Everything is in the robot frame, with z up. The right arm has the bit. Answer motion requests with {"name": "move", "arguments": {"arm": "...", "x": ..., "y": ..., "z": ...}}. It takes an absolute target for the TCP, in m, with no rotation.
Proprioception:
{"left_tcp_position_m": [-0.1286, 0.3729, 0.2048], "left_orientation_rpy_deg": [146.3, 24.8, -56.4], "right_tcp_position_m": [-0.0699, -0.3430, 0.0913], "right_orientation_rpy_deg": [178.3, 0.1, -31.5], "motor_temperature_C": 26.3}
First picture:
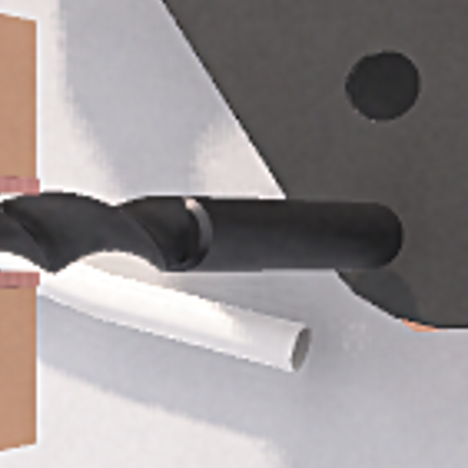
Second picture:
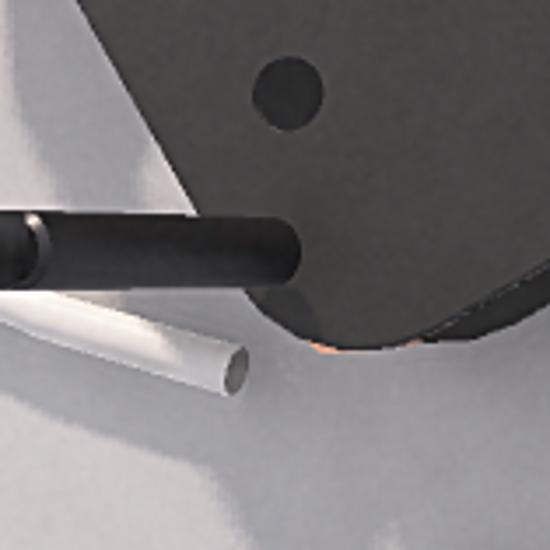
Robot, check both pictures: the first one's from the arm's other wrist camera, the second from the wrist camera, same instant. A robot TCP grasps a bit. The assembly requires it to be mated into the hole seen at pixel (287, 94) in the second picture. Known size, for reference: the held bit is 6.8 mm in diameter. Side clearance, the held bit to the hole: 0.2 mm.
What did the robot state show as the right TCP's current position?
[-0.0699, -0.3430, 0.0913]

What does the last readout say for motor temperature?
26.3 C
